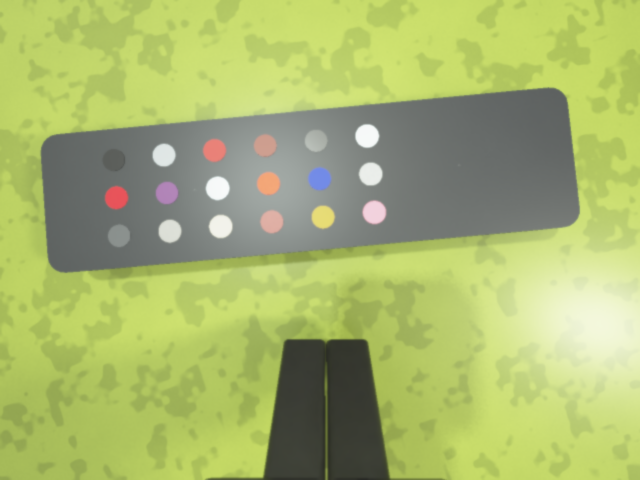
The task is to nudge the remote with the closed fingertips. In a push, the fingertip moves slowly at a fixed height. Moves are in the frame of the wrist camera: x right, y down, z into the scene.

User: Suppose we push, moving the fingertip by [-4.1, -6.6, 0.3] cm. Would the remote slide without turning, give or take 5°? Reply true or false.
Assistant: false

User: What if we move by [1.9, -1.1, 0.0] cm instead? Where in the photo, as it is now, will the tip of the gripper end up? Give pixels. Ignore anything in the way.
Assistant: [386, 329]
